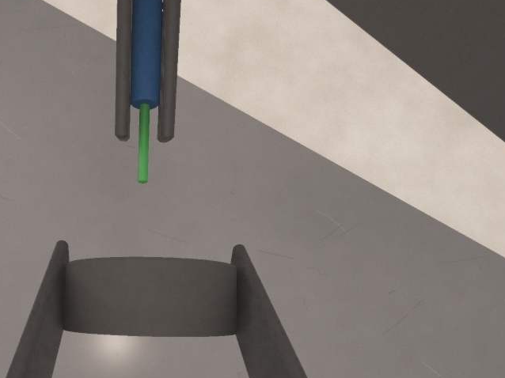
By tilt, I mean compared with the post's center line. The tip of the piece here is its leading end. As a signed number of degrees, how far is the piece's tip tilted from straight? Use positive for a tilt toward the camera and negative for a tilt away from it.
-4°
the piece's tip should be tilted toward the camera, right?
yes
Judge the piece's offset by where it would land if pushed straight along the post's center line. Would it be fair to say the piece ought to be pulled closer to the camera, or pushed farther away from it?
pulled
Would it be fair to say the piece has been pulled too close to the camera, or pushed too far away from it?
pushed
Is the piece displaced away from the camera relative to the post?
Yes
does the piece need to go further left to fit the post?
yes
